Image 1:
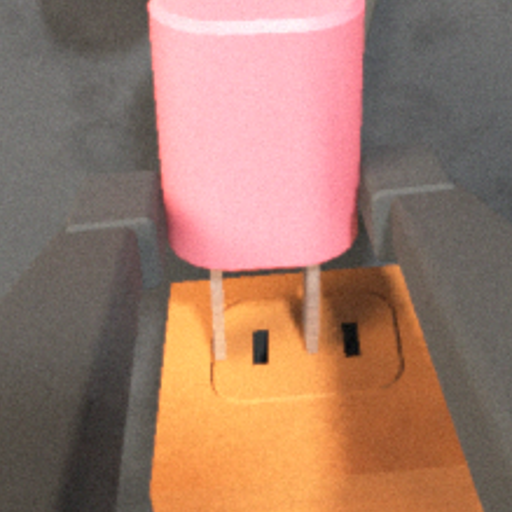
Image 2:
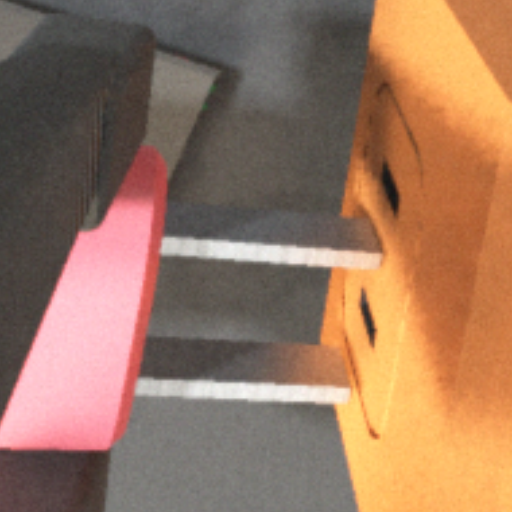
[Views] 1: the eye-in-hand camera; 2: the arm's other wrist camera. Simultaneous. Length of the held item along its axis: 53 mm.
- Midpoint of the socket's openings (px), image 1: (305, 343)
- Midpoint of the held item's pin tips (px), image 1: (265, 343)
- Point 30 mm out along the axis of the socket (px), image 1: (290, 164)
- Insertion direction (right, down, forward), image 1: [0.05, 0.86, 0.51]
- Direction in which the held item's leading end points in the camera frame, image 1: [-0.02, 0.86, 0.51]
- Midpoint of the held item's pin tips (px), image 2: (362, 309)
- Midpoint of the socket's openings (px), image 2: (378, 253)
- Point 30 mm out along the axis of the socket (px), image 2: (11, 247)
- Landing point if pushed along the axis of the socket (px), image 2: (368, 309)
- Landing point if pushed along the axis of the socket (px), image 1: (265, 346)
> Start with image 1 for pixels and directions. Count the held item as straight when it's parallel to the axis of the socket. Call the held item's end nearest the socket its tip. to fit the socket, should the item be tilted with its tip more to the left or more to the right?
right
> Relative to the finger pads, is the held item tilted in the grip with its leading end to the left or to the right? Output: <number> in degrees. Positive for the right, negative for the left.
-4.0
